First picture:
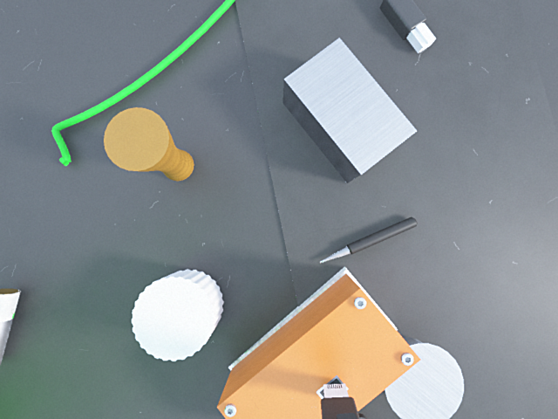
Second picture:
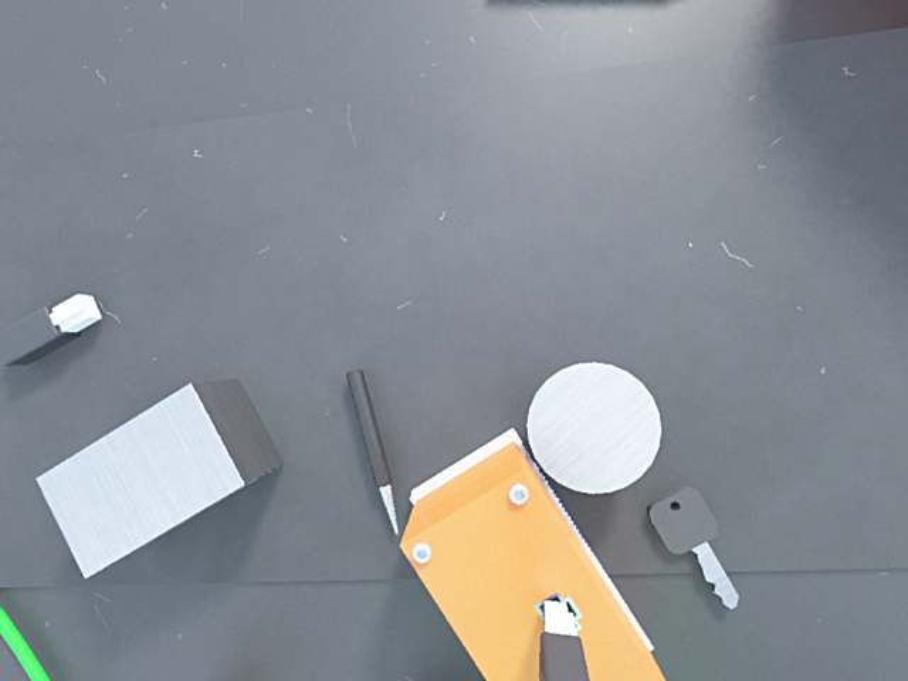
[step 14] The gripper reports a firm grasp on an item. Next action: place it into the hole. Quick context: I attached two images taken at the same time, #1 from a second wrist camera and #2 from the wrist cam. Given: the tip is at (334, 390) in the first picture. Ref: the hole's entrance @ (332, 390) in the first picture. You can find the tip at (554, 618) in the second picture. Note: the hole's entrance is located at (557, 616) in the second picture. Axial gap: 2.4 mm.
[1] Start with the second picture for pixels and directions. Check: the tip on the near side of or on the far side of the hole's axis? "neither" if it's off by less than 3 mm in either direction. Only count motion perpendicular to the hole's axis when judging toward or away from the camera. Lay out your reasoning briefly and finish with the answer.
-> The second picture: tip at (554, 618), hole at (557, 616)
The first picture: tip at (334, 390), hole at (332, 390)
Let g be the gap along the axis, d the offset away from the second picture's camera, and s the offset to the right in the second picture
s ≈ -1.1 mm
In the second picture it looks 0.2 mm out along the axis: 0.6 g + 0.8 d = 0.2
In the first picture it looks 1.3 mm across the axis (right is positive): -0.99 d + 0.16 s = 1.3
Solving: g = 2.3 mm, d = -1.5 mm
Answer: neither
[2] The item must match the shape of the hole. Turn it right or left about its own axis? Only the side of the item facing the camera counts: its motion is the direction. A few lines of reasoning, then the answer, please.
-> Across its tip, its midline runs from (540, 616) to (568, 620)
Matched to the hole, that would run from (542, 624) to (566, 612)
So it's rolled about 34° right
Answer: left
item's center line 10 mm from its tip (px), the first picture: (337, 402)
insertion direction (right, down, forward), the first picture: [0.05, 0.03, 1.00]
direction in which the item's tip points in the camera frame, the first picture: [0.11, 0.10, 0.99]
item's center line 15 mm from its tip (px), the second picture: (559, 657)
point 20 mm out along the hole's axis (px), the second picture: (571, 666)
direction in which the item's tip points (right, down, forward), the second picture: [0.14, -0.09, 0.99]
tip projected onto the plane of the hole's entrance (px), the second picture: (553, 613)
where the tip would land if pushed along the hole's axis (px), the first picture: (334, 387)
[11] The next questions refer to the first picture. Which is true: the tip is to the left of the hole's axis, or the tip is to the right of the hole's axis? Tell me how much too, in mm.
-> right, 1.3 mm
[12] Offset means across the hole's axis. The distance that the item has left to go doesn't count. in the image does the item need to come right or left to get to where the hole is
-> left
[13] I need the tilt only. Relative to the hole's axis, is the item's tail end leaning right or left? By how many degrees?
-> left, 2°
